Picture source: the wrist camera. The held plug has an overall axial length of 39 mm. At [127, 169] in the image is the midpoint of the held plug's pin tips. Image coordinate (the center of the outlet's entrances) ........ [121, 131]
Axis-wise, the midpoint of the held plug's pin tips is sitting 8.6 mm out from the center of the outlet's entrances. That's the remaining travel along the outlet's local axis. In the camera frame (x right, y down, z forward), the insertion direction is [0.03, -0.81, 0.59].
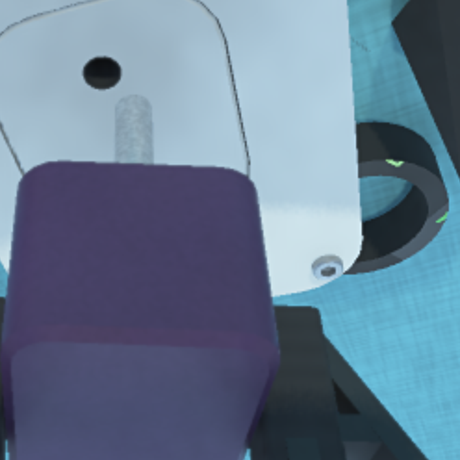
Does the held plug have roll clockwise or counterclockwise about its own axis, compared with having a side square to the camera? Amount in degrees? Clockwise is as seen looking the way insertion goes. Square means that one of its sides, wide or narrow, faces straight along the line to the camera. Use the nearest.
Clockwise, 5°
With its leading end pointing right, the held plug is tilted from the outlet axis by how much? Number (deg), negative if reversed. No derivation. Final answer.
0
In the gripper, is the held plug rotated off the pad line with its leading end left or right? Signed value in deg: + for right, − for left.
1
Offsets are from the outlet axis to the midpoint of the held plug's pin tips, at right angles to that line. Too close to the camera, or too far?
Too close.
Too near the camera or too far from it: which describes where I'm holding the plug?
Too near the camera.
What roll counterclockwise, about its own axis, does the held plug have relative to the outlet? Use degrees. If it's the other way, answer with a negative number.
-19
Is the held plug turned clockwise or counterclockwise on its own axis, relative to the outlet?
Clockwise
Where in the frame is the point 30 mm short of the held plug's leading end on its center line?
[129, 361]
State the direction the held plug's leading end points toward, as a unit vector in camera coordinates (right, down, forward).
[0.03, -0.81, 0.59]
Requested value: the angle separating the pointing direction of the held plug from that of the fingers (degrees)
2°
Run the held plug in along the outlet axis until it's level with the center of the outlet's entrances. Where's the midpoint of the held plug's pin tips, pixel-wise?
[127, 125]
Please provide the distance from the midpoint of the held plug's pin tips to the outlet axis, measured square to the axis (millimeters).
1 mm
